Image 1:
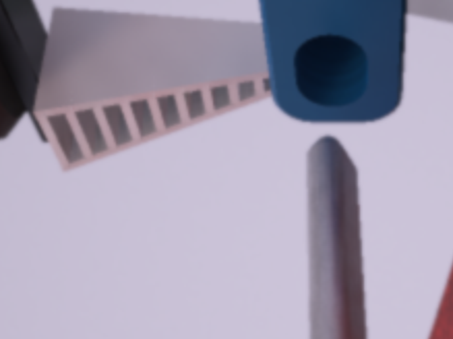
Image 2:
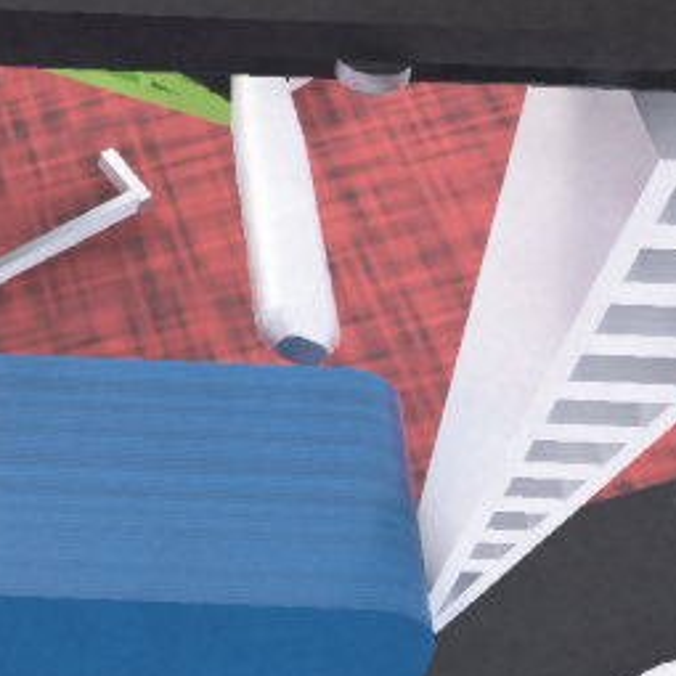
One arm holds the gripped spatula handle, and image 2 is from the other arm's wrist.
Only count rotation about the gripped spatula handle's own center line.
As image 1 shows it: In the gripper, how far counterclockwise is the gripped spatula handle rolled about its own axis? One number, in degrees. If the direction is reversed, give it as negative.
24
